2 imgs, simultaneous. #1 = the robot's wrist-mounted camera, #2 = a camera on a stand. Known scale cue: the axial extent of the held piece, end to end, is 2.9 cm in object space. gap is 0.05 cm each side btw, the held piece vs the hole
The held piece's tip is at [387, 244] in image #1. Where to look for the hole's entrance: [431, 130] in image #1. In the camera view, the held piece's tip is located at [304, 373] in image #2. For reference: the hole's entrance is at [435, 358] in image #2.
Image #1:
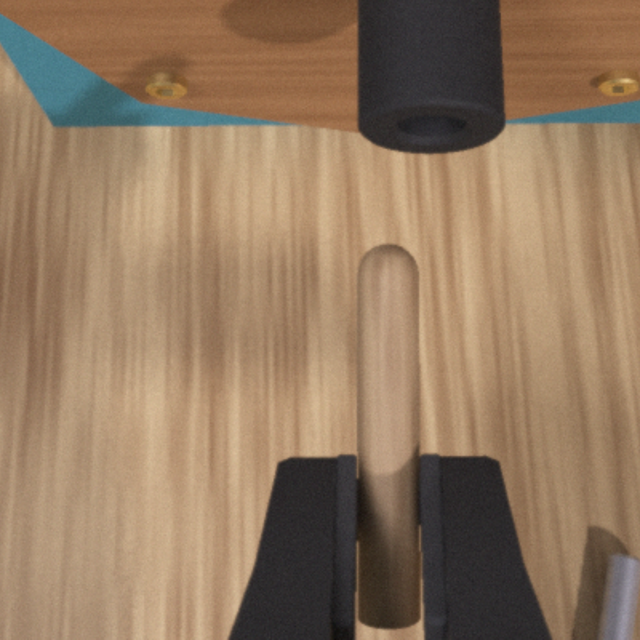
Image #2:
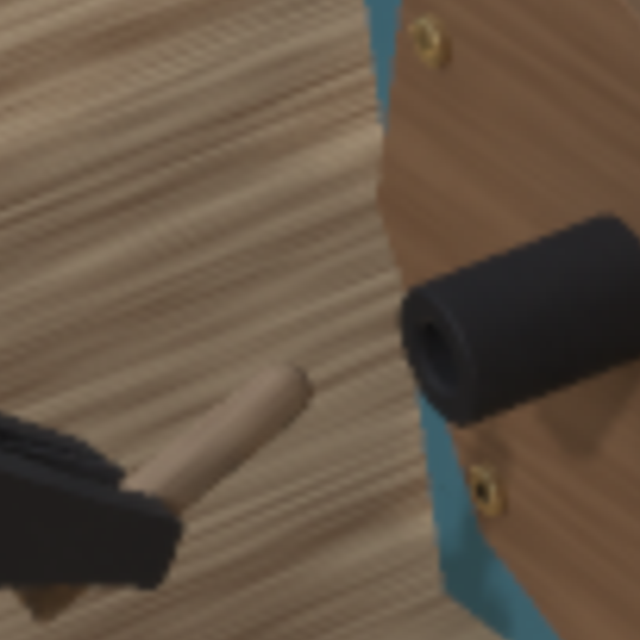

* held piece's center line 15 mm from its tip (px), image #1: [388, 432]
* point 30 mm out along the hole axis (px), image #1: [440, 504]
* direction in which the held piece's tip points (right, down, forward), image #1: [0.00, -1.00, 0.06]
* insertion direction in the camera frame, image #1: [-0.01, -0.91, 0.42]
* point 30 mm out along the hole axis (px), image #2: [113, 484]
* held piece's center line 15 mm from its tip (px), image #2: [163, 489]
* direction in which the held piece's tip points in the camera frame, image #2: [0.74, -0.61, 0.28]
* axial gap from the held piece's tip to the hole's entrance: 10.1 mm
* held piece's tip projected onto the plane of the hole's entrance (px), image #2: [411, 332]
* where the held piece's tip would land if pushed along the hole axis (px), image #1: [387, 127]
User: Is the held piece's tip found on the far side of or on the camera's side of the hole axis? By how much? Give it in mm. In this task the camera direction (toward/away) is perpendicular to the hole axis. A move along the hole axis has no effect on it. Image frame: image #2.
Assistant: 2.7 mm to the far side
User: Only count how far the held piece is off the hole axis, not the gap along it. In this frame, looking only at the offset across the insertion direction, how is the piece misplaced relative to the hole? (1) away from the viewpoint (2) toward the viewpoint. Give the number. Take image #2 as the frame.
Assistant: 1
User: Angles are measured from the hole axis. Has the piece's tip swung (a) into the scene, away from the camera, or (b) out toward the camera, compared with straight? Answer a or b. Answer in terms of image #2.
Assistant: b
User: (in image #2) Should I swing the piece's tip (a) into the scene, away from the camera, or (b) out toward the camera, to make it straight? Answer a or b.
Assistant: a
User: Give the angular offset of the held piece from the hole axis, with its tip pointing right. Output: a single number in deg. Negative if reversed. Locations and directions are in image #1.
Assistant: 1
